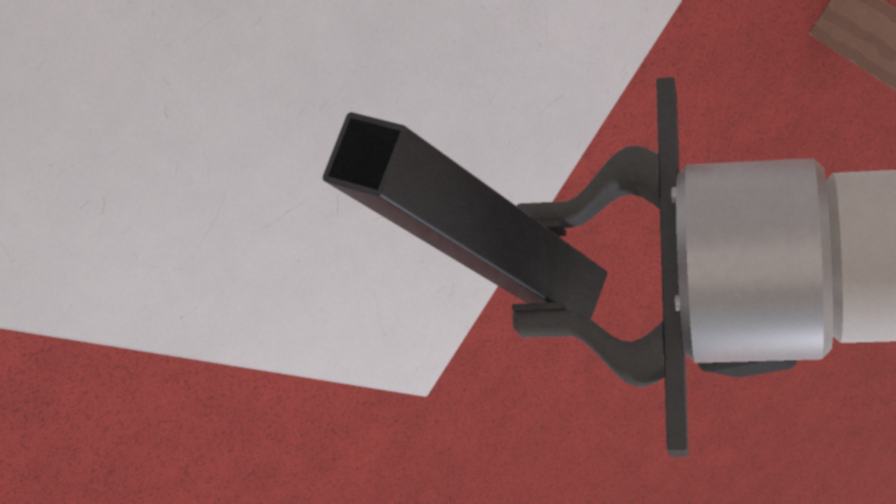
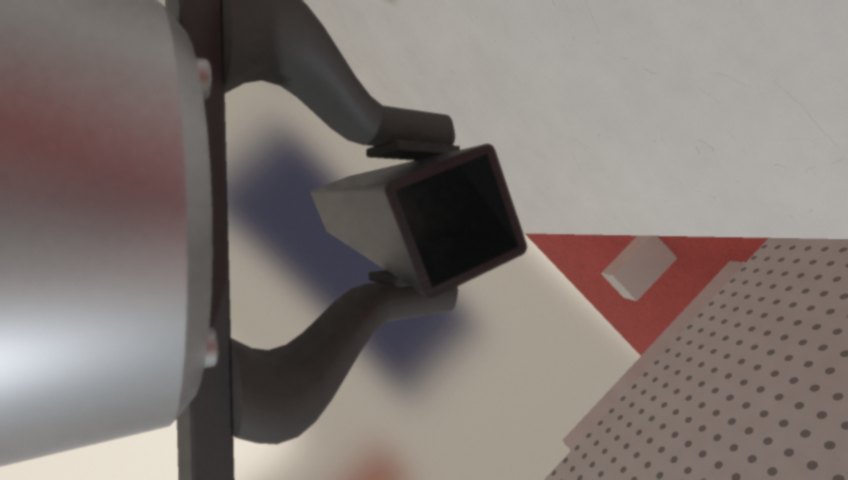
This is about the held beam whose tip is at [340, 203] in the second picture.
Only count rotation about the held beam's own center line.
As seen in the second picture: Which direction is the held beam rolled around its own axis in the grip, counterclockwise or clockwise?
counterclockwise
